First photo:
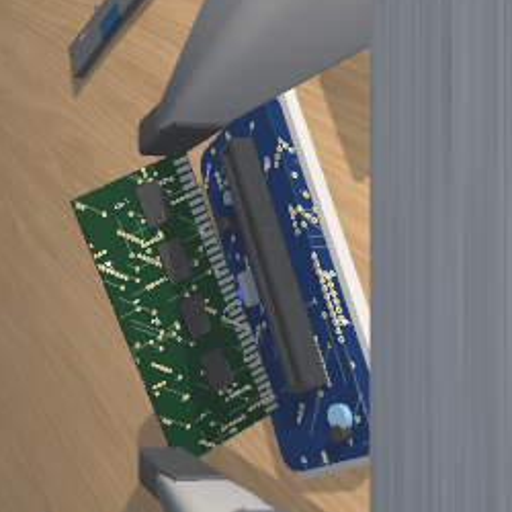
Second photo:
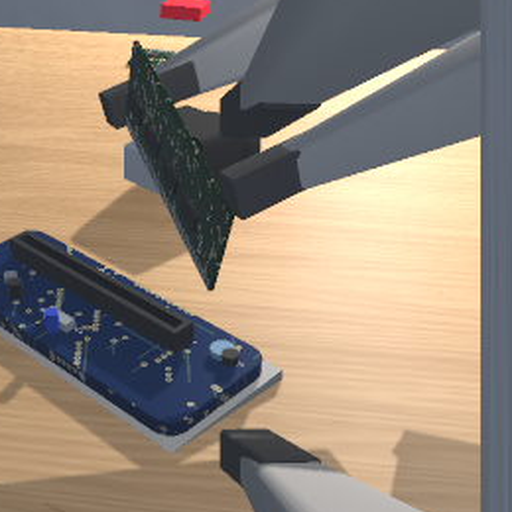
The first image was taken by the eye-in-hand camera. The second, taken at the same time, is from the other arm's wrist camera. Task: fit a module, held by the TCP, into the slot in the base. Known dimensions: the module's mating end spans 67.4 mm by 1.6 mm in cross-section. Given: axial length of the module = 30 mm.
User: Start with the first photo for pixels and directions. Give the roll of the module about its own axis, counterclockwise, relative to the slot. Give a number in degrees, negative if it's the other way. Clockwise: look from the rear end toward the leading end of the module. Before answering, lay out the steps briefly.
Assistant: Across its leading end, its midline runs from [185, 154] to [276, 403]
Matched to the slot, that would run from [162, 171] to [308, 403]
So it's rolled about 24° clockwise
Final answer: -24

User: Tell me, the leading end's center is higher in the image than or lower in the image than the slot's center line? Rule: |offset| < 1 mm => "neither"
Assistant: Lower

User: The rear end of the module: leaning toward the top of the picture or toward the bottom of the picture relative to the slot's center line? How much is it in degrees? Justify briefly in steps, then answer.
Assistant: Leading end at [232, 283]
30 mm back along its center line: [127, 338]
If it were straight, that would be at [117, 294]
The difference has a component of 45.7 px toward the bottom of the picture
At about 4.44 px/mm, that's 45.7 / 4.44 = 10.3 mm
Its rear end leans asin(10.3 / 30) = 20° that way, so its leading end points toward the top of the picture
Final answer: Down, 20°

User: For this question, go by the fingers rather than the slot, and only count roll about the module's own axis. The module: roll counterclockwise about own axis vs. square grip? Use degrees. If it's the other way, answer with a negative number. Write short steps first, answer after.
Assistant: Across its leading end, its midline runs from [185, 154] to [276, 403]
Square in the fingers, that would run from [180, 156] to [282, 404]
So it's rolled about 4° clockwise
Final answer: -4

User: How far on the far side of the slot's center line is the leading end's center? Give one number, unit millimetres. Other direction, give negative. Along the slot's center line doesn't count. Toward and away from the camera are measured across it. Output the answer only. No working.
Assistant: -21.5

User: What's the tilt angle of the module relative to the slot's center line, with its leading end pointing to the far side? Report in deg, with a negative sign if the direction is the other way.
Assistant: -1
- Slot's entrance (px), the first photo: [258, 261]
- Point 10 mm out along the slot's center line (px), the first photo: [227, 263]
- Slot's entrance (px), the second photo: [93, 276]
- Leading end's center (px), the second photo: [165, 200]
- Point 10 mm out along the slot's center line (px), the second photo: [91, 248]
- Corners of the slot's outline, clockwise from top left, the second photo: [17, 238], [26, 234], [183, 321], [174, 327]
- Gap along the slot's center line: 22.7 mm
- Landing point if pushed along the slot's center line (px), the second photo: [166, 266]
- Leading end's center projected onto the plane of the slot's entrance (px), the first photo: [311, 275]
